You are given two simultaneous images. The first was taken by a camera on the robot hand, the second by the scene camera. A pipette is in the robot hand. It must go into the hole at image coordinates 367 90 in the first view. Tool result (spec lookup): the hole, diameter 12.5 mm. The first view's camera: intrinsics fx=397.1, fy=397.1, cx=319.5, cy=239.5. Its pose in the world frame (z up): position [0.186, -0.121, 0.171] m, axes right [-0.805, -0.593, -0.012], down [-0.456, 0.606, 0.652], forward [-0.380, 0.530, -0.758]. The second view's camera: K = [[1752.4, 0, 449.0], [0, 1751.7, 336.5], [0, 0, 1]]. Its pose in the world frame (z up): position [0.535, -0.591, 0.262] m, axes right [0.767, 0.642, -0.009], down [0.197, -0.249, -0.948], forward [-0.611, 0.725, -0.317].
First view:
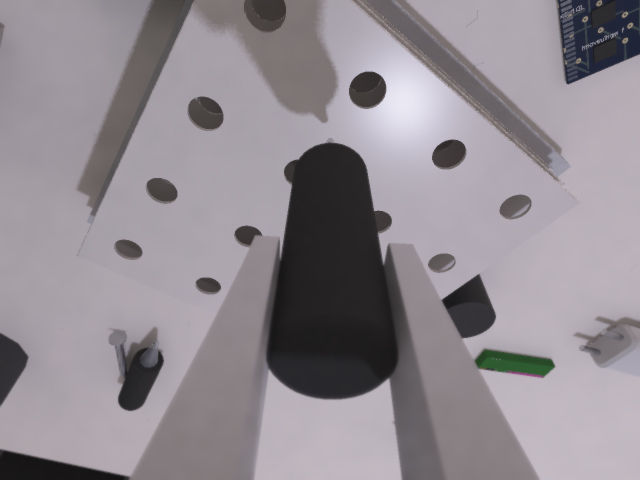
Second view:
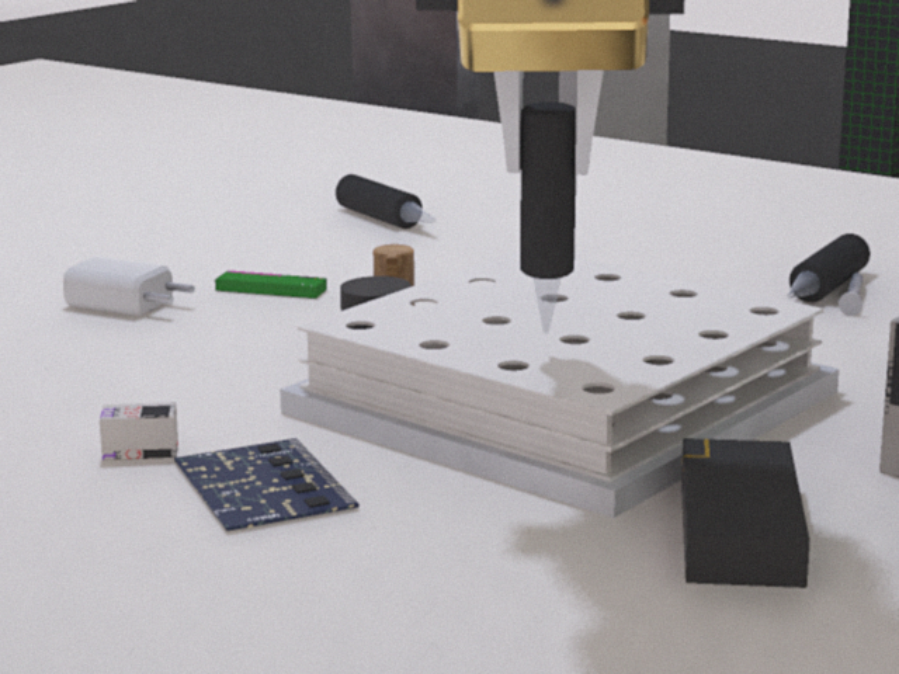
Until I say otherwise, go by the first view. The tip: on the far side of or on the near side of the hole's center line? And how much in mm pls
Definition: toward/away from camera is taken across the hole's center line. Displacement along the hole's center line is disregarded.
Far side, 11.8 mm
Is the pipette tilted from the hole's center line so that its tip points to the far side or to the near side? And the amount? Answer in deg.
Far side, 4°
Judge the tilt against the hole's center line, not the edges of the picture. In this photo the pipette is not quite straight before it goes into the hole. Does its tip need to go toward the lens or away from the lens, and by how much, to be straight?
Toward the lens, 4°
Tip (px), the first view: [330, 141]
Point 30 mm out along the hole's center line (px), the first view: [376, 130]
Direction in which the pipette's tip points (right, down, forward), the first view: [0.02, -0.59, 0.80]
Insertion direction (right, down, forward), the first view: [0.01, -0.65, 0.76]
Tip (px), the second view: [546, 332]
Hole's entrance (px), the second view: [513, 365]
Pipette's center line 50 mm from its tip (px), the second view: [547, 210]
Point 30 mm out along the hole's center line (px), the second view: [513, 290]
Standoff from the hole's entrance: 9.1 mm
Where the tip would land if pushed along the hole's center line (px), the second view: [545, 354]
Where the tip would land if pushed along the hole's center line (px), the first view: [330, 129]
